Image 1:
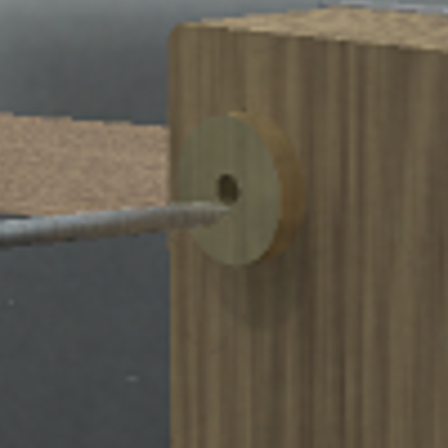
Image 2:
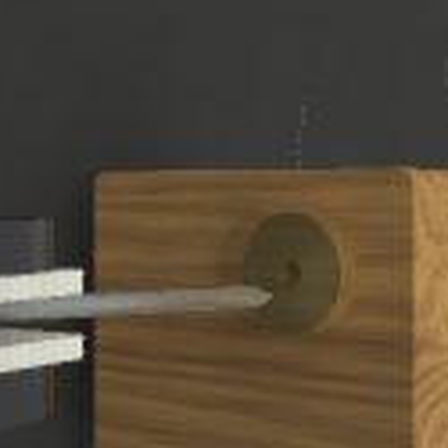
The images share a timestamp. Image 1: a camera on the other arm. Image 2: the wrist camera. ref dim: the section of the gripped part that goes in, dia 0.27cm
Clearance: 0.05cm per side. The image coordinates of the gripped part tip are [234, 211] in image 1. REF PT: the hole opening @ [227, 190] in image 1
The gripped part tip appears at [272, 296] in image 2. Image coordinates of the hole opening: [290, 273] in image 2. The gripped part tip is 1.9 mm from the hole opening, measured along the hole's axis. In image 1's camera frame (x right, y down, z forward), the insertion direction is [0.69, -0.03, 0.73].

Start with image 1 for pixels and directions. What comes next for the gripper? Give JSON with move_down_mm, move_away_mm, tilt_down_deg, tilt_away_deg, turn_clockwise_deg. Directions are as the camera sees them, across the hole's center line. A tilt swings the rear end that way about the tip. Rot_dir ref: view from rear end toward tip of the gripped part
{"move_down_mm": -2.4, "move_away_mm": 2.5, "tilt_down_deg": 4, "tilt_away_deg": -2, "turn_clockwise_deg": 0}
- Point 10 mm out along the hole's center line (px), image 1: [159, 203]
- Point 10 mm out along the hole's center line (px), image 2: [243, 278]
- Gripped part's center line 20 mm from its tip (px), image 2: [177, 300]
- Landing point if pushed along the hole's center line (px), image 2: [280, 295]
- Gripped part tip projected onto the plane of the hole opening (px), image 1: [247, 208]
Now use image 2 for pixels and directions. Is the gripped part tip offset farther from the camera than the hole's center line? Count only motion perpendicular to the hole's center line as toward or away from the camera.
Yes
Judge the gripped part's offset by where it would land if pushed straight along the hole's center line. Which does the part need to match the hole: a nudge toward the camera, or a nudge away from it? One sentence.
It needs a nudge toward the camera.
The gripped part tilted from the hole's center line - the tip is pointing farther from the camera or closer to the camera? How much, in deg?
4 deg farther
